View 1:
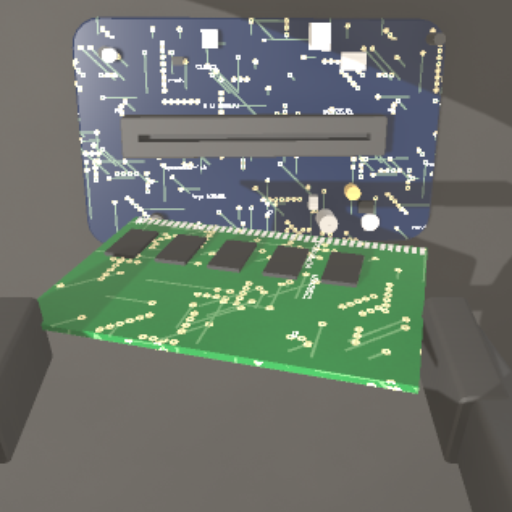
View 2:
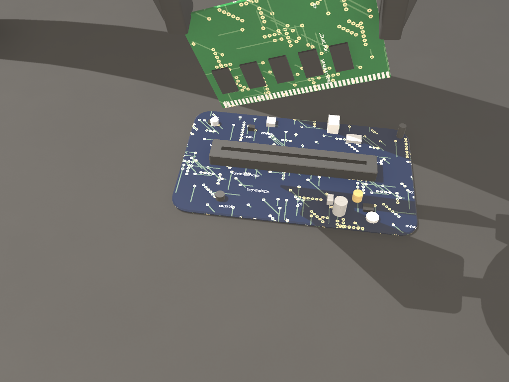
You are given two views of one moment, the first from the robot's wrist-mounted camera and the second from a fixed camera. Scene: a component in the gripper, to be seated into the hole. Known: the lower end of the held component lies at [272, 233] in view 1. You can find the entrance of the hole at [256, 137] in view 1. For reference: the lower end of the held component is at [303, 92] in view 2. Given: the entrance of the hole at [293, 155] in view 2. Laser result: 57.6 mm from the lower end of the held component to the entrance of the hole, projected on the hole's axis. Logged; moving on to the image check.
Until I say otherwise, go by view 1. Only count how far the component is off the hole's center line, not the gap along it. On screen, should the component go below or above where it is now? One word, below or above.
above
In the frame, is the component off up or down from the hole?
down
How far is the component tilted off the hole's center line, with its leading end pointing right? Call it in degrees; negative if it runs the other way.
+20
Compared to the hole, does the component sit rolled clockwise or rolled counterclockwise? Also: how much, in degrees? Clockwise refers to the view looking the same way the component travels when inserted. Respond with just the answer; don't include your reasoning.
Counterclockwise, 1°
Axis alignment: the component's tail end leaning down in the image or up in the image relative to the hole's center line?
Down
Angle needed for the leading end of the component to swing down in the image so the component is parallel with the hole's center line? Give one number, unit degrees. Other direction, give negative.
+6
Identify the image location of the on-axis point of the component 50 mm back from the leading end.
[207, 336]
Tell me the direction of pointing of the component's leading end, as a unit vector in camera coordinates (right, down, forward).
[0.27, -0.38, 0.88]
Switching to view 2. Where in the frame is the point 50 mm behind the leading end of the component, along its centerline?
[272, 5]
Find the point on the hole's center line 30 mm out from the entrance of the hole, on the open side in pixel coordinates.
[298, 115]
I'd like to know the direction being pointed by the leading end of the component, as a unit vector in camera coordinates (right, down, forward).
[0.32, 0.59, 0.74]
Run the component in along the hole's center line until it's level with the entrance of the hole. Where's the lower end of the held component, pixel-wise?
[293, 175]
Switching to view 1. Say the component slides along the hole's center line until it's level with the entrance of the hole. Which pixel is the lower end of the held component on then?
[258, 181]
